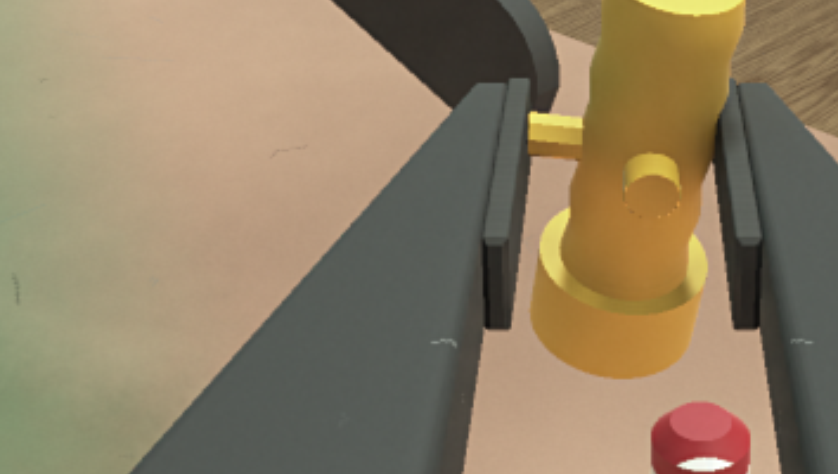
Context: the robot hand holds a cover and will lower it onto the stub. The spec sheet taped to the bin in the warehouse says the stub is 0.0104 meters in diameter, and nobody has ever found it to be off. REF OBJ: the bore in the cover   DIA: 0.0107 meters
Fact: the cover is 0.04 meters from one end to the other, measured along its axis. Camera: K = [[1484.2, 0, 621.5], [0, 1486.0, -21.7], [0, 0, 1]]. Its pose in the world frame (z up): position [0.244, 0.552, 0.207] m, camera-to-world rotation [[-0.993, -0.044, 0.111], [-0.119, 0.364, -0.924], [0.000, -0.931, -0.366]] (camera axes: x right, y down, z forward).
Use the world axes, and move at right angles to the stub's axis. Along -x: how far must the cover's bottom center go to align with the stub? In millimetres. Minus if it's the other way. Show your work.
Move right ≈ 9.3 mm, along [-1.00, -0.09, 0.00]
Move farther from the camera ≈ 0.3 mm, along [0.09, -1.00, 0.00]
x: 9.3 × -1.0 + 0.3 × 0.09 = -9.3 mm
Final answer: 9.3
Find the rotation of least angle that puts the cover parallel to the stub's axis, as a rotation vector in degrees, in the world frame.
[8, 10, 0]
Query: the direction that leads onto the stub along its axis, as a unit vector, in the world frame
[0.00, 0.00, -1.00]
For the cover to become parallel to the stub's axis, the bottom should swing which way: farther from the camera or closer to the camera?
closer
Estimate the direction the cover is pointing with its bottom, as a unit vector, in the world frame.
[0.17, -0.14, -0.98]
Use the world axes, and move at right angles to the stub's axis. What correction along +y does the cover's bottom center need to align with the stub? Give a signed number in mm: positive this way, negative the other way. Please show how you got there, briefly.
Move right ≈ 9.3 mm, along [-1.00, -0.09, 0.00]
Move farther from the camera ≈ 0.3 mm, along [0.09, -1.00, 0.00]
y: 9.3 × -0.09 + 0.3 × -1.0 = -1.1 mm
Final answer: -1.1
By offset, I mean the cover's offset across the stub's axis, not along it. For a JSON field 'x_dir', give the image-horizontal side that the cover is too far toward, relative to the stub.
left
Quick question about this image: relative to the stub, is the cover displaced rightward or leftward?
It's displaced leftward.
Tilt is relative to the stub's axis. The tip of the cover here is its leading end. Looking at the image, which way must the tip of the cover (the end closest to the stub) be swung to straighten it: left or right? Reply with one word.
right
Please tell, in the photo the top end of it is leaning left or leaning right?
right
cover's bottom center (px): [611, 319]
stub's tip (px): [701, 420]
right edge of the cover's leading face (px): [692, 330]
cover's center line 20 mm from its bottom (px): [642, 161]
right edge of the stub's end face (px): [731, 421]
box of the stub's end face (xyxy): [670, 401, 732, 441]
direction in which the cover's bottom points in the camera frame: [-0.15, 0.85, 0.51]
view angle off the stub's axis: 52°
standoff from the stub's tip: 12.4 mm
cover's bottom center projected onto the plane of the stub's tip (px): [611, 421]
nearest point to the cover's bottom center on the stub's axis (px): [703, 319]
